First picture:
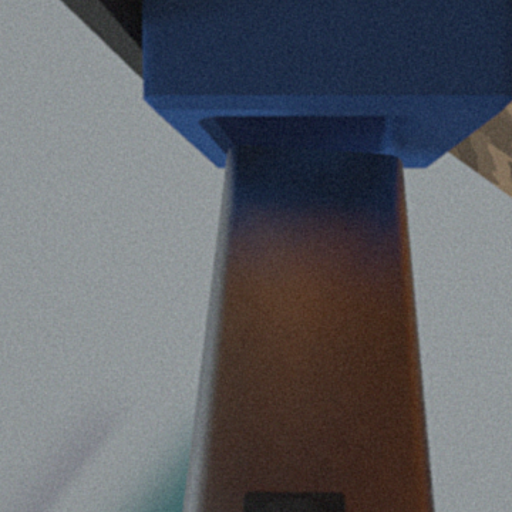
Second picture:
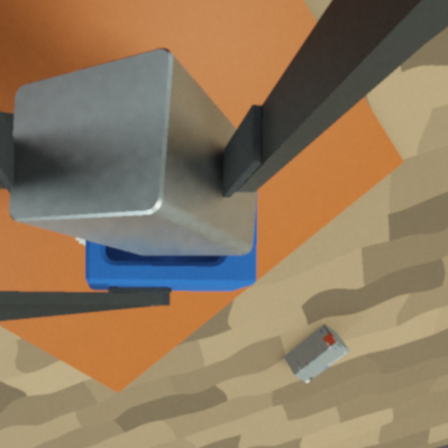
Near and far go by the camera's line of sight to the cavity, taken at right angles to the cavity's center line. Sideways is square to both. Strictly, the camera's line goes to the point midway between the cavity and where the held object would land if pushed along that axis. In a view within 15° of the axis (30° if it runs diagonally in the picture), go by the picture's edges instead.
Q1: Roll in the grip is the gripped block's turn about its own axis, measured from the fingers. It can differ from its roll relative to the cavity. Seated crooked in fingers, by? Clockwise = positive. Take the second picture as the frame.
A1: +3.9°
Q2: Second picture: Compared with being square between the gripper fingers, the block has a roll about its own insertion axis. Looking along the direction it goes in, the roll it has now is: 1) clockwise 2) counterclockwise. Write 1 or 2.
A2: 1
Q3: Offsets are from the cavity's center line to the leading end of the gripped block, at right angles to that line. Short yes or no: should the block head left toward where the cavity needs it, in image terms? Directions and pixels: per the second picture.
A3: Yes
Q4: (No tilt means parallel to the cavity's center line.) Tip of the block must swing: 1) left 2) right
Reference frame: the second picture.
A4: 1
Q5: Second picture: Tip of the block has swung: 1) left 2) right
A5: 2
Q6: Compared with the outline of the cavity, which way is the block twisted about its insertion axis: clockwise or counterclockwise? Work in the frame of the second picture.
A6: It's twisted clockwise.
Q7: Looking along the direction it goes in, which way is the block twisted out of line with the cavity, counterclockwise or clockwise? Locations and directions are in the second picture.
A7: It's twisted 4.2° clockwise out of line.
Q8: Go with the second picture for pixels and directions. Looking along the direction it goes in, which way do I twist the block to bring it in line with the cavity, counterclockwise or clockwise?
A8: Twist it 4.2° counterclockwise.
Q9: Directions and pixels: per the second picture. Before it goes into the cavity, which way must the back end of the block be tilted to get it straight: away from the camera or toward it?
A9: The back end must be tilted 18.3° away from the camera.
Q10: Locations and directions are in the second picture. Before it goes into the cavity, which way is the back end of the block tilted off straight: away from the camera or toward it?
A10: The back end is tilted 18.3° toward the camera.
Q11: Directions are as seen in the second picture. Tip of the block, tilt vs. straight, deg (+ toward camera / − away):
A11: -18.3°
